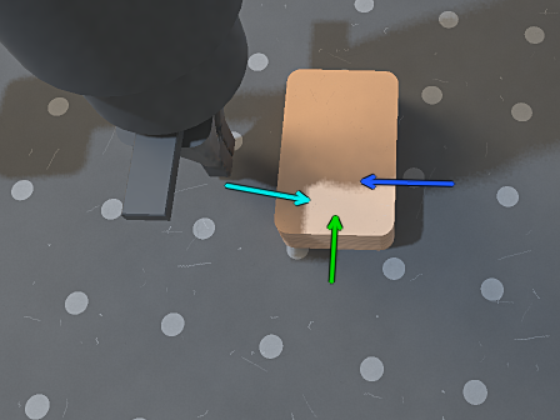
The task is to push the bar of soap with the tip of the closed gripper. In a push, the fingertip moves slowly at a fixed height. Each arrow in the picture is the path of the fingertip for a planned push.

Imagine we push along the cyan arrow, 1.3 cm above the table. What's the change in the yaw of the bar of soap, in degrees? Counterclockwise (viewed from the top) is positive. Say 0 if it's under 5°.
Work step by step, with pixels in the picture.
The push goes from (226, 185) to (307, 200).
In the picture, it goes mostly right.
The center of mass is at (340, 158).
The push's line passes below the center of mass.
Pushing right, below the center of mass, turns it counterclockwise.
Answer: 15
